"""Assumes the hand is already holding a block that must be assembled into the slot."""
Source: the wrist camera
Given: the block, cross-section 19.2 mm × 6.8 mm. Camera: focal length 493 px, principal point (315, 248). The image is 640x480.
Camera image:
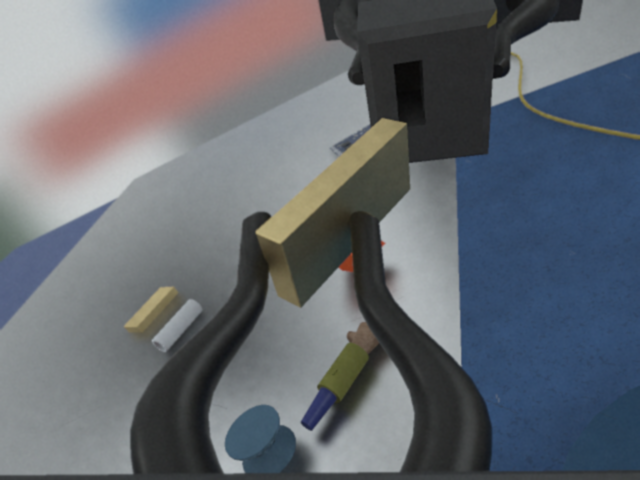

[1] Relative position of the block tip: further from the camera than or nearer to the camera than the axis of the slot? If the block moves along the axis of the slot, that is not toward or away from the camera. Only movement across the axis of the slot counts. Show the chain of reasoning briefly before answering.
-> Leading end at (397, 154), slot at (410, 95)
Gap along the axis ≈ 24.1 mm
Pushed straight in, it lands at (394, 103)
Its miss has a component of 5.2 px further from the camera
Scale that way ≈ 3.18 px/mm
Offset = 5.2 / 3.18 = 1.6 mm
Final answer: Further
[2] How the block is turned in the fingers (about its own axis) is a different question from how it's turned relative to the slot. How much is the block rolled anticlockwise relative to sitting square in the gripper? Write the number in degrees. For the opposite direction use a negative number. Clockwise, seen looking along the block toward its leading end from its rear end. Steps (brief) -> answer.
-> Across its leading end, its midline runs from (385, 151) to (409, 157)
Square in the fingers, that would run from (385, 149) to (409, 160)
So it's rolled about 13° anticlockwise
Final answer: 13
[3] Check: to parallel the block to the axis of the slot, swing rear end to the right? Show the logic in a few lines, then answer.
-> Leading end at (397, 154)
30 mm back along its center line: (325, 225)
If it were straight, that would be at (402, 241)
The difference has a component of 76.6 px to the left
At about 4.68 px/mm, that's 76.6 / 4.68 = 16.4 mm
Its rear end leans asin(16.4 / 30) = 33° that way, so its leading end points to the right
Final answer: Yes
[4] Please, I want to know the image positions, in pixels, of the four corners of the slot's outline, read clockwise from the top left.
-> (393, 64), (422, 59), (425, 124), (399, 128)
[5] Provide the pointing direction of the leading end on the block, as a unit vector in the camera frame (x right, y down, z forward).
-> [0.61, -0.62, 0.50]
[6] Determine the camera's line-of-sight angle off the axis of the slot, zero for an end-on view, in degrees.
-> 30
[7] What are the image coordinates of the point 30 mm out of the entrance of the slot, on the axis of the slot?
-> (416, 161)
